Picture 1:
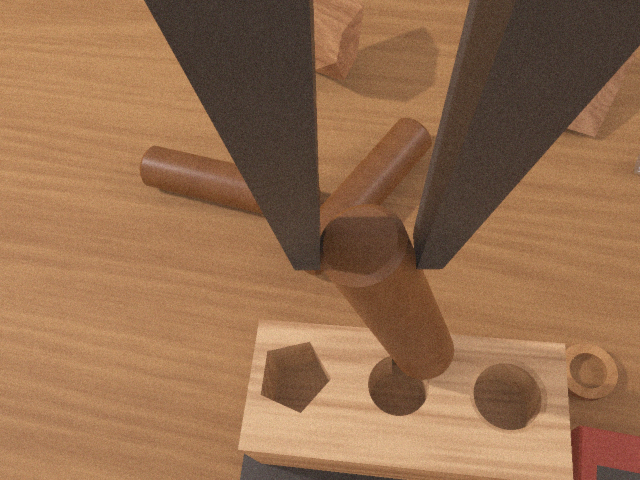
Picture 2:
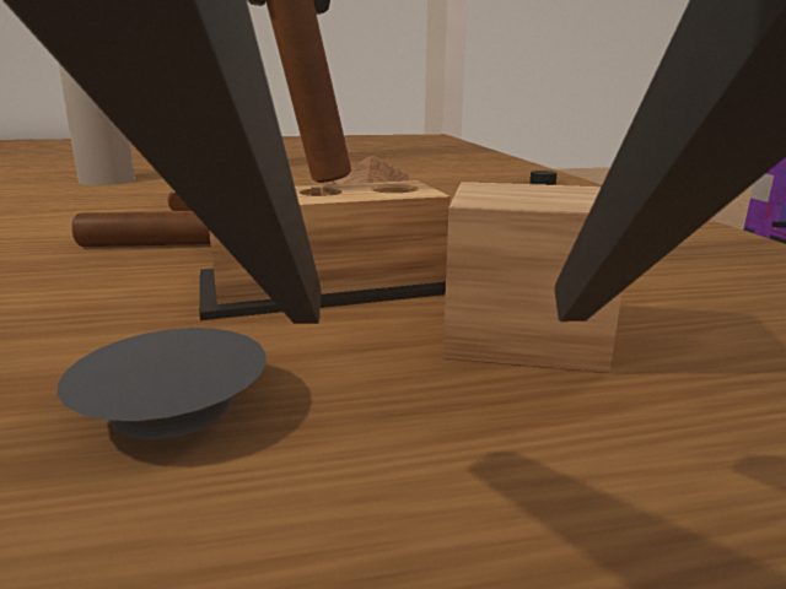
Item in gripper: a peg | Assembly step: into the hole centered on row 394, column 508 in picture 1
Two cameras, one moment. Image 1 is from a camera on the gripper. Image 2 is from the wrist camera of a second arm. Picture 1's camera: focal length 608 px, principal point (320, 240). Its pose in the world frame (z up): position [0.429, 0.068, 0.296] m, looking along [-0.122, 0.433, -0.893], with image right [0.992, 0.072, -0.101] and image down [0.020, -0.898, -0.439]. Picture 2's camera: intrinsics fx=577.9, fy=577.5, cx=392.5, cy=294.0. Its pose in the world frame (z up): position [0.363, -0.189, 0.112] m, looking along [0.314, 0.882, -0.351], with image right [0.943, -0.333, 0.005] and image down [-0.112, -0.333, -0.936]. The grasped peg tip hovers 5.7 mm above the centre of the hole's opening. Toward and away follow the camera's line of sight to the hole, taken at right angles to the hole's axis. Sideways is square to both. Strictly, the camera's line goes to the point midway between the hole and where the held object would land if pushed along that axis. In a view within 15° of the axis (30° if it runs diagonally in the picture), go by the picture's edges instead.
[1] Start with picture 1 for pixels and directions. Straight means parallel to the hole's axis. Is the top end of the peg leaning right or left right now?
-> Left
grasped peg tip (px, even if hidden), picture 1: (424, 351)
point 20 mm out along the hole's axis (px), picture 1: (517, 383)
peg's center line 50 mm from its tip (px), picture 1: (399, 308)
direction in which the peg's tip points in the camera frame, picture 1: [0.31, 0.43, 0.85]
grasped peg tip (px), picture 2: (332, 177)
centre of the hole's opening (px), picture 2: (393, 188)
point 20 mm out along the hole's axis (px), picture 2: (393, 152)
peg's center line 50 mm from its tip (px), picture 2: (310, 86)
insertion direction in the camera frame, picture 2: [-0.01, 0.94, 0.35]
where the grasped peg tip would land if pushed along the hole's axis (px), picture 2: (332, 187)
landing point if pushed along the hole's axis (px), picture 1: (423, 355)
